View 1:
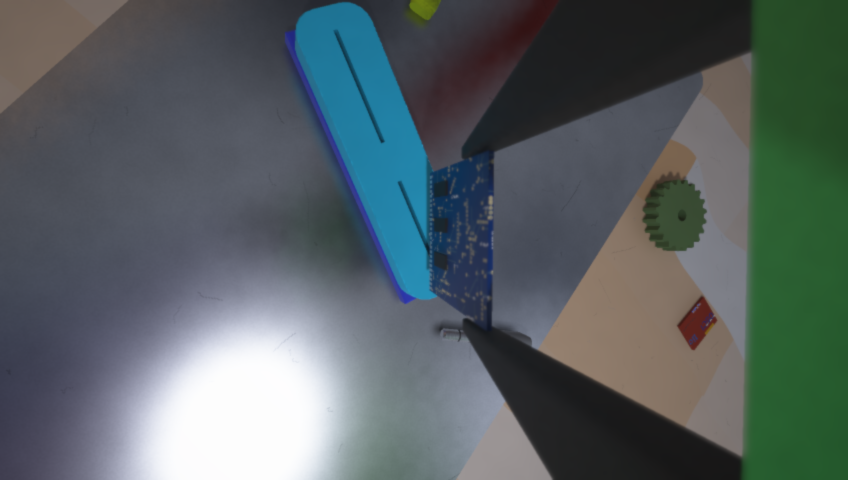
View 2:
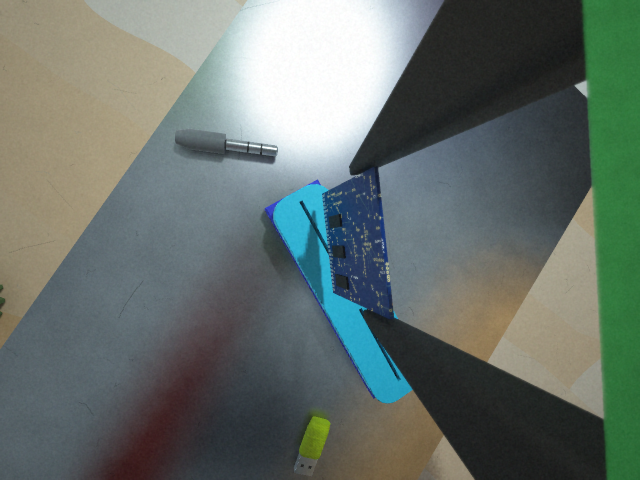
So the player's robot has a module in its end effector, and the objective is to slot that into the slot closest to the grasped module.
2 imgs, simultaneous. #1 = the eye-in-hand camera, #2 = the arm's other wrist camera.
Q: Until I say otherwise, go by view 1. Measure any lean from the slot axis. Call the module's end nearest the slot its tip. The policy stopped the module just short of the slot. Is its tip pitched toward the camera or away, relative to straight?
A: Its tip is pitched away from the camera.

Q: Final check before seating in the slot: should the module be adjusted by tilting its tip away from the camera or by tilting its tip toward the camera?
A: It should be adjusted by tilting its tip 5° toward the camera.

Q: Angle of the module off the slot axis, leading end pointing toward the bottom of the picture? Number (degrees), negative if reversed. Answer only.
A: -3

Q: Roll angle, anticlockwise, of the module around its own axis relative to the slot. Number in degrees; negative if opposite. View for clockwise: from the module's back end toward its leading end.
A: -23

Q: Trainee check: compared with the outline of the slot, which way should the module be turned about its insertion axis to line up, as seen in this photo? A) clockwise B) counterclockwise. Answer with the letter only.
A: B

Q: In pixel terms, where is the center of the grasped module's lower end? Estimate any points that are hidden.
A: (431,232)

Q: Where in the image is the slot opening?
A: (420,232)

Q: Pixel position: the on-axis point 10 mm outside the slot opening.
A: (428,232)

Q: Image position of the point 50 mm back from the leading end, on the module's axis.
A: (475,239)

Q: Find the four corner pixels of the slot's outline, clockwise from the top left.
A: (397,182), (401,180), (443,279), (439,281)

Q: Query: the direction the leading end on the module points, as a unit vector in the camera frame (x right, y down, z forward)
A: [-0.25, -0.06, 0.97]

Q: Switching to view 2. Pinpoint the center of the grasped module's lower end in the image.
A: (328,243)

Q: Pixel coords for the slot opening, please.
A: (323,242)

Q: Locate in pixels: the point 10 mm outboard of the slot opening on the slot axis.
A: (327,243)

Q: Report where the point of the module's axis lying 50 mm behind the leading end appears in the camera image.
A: (370,243)

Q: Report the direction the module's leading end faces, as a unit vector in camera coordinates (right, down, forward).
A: [-0.29, 0.00, 0.96]

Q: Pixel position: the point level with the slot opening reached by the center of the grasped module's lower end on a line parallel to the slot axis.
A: (323,241)

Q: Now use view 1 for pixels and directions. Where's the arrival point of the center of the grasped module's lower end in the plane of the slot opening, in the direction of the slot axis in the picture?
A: (420,232)
